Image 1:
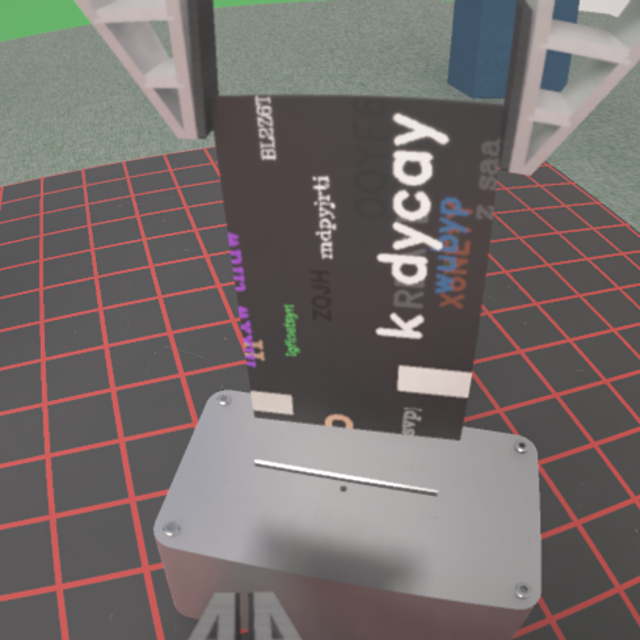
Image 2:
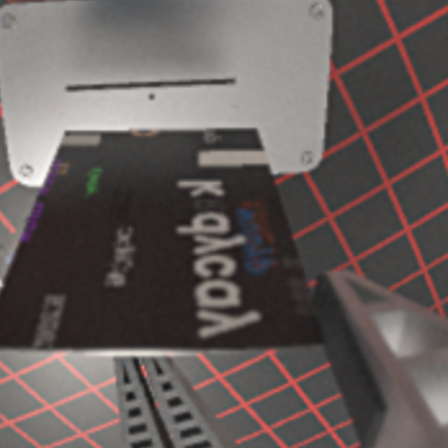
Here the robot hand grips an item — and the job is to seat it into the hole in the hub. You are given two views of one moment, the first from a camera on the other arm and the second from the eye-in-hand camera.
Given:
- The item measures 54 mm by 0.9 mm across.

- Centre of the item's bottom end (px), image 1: x=356, y=428
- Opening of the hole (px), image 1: x=345, y=478
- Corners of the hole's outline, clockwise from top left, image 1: x=258, y=461, x=434, y=491, x=434, y=495, x=257, y=465
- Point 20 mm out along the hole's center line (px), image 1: x=350, y=432
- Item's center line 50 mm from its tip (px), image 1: x=356, y=261
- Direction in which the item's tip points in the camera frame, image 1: [0.10, 0.73, 0.68]
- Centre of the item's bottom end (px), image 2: x=160, y=130
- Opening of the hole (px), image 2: x=151, y=85
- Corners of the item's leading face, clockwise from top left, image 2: x=69, y=130, x=252, y=127, x=252, y=130, x=70, y=133
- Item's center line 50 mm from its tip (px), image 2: x=155, y=227
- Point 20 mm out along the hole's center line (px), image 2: x=153, y=106
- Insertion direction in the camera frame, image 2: [-0.08, -0.40, 0.91]
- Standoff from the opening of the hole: 27 mm
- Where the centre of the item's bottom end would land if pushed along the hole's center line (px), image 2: x=156, y=98
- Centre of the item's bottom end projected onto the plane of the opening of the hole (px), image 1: x=348, y=492
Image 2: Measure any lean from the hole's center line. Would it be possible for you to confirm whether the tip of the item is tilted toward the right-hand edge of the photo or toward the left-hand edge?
It is tilted toward the right-hand edge.
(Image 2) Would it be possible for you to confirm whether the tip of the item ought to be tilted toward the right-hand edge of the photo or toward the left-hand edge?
It ought to be tilted toward the left-hand edge.
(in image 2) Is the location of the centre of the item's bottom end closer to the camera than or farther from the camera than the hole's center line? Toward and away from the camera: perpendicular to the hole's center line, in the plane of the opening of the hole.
Farther
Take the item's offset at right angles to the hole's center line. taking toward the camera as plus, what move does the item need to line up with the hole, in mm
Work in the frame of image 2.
+5 mm
